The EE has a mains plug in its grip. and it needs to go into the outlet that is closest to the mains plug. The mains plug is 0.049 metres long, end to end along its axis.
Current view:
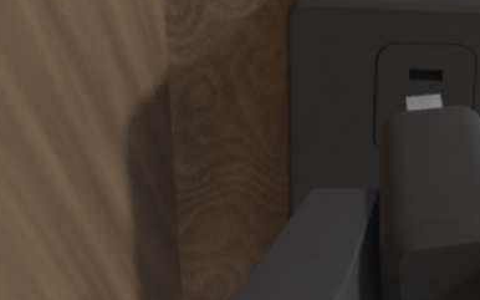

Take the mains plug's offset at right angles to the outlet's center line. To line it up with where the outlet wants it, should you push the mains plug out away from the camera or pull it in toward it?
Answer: Push out
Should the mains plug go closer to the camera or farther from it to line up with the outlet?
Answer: Farther
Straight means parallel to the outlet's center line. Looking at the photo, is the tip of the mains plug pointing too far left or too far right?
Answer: It's pointing too far left.
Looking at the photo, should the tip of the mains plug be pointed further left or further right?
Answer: It should be pointed further right.
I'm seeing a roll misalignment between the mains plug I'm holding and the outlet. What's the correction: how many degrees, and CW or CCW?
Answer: 5° CW
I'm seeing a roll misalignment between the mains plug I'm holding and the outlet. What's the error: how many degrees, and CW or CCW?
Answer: 5° CCW
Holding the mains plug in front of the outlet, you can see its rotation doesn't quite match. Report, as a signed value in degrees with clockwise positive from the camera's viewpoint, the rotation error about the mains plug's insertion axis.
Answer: -5 degrees
